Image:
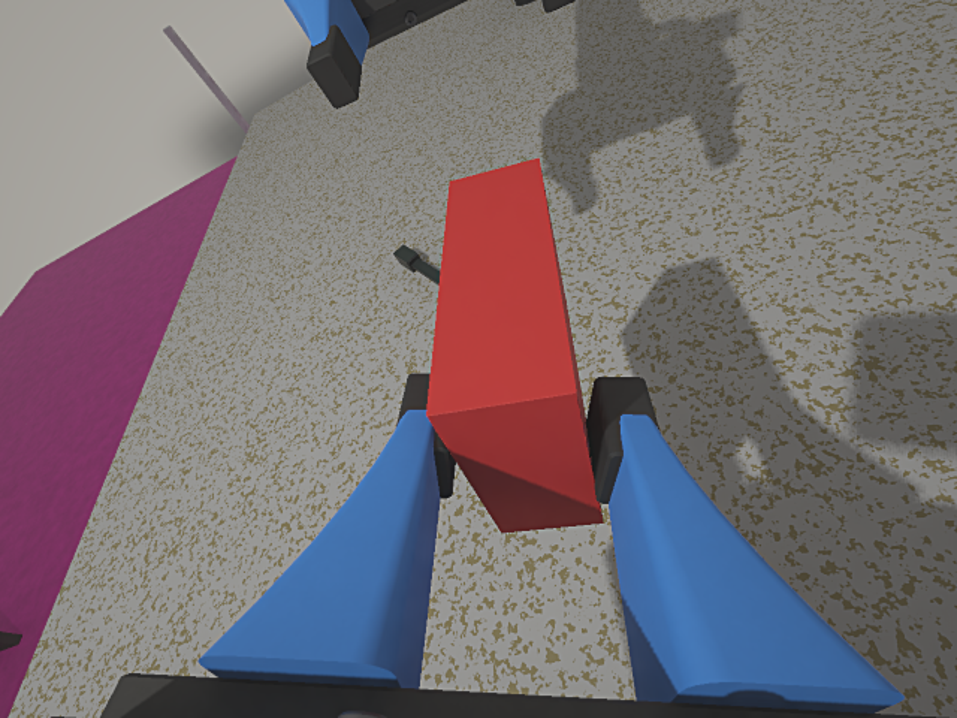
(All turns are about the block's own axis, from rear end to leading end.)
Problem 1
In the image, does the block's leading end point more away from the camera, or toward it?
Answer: away
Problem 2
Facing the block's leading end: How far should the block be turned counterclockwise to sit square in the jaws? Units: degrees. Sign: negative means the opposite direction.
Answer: +14
